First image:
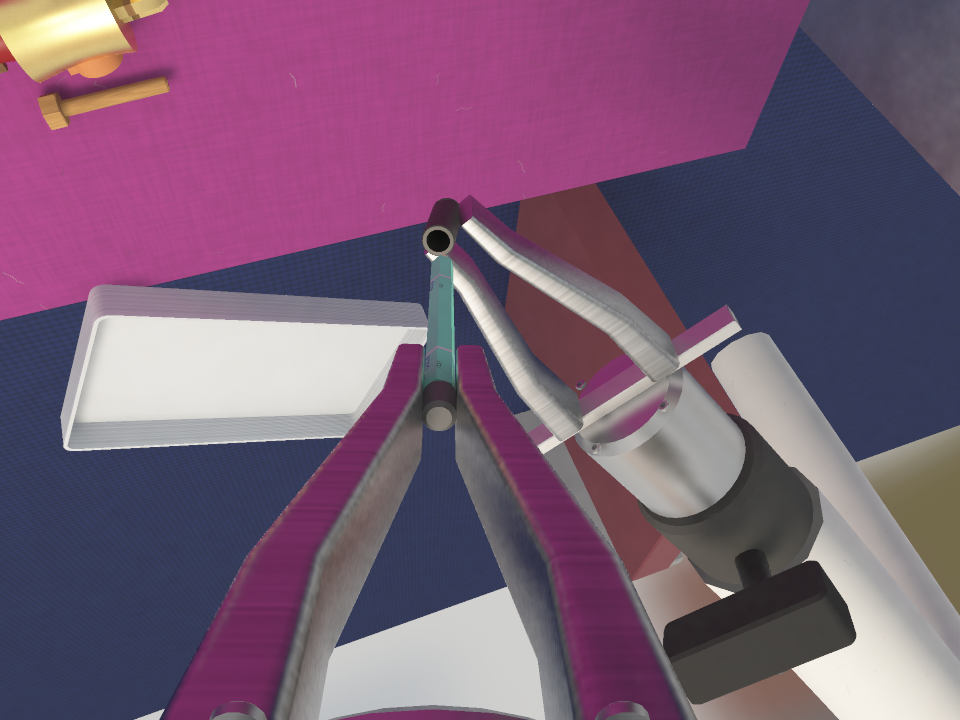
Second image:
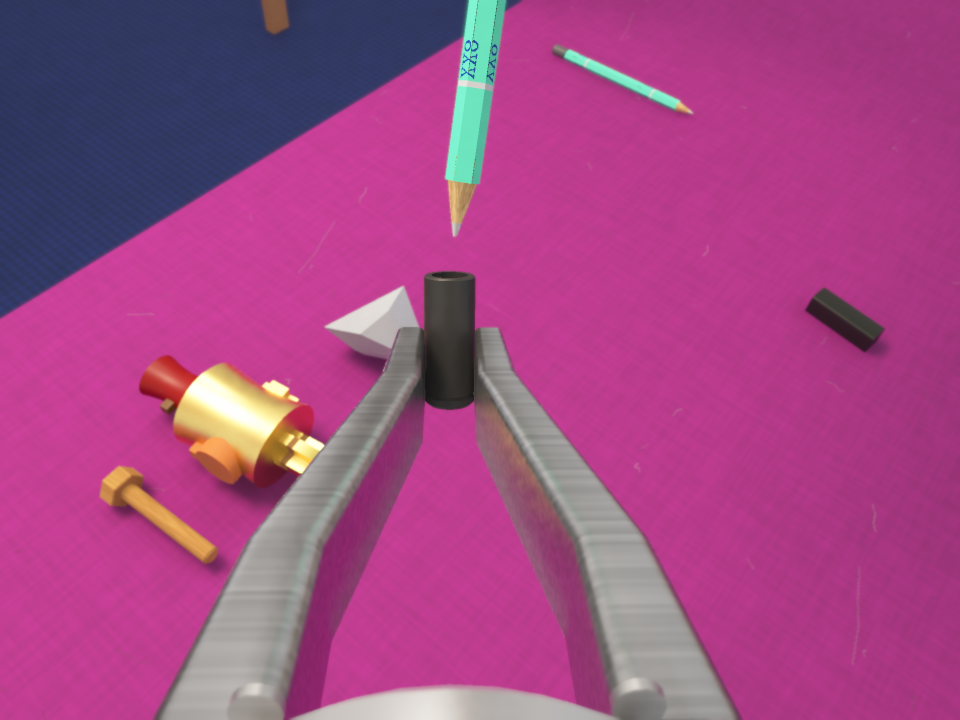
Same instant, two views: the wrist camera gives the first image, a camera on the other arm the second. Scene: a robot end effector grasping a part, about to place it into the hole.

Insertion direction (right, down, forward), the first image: [0.07, -0.49, 0.87]

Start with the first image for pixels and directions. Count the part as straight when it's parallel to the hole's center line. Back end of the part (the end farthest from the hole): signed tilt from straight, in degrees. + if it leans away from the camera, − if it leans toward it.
-6.4°

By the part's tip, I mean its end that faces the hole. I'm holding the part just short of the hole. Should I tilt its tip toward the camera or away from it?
Toward the camera.
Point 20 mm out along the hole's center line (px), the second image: (449, 182)
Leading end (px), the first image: (442, 254)
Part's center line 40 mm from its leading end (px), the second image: (482, 38)

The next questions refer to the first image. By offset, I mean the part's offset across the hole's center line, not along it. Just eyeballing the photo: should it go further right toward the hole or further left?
It should go further left.

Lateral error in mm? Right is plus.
2.8 mm
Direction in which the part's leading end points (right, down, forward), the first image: [-0.04, -0.42, 0.91]
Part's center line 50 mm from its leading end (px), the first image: (441, 309)
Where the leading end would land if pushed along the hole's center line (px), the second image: (454, 276)

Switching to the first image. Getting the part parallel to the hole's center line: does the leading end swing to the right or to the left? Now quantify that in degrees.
Right, 4.5 degrees

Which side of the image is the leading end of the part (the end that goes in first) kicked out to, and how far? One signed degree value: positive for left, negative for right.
4.5°
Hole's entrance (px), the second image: (449, 274)
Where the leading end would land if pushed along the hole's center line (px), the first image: (445, 244)
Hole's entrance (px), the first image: (438, 241)
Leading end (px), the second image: (454, 236)

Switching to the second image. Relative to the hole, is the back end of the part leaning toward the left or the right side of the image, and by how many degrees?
Toward the right side, 7.8 degrees

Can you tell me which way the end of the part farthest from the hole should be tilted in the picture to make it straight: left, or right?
Left
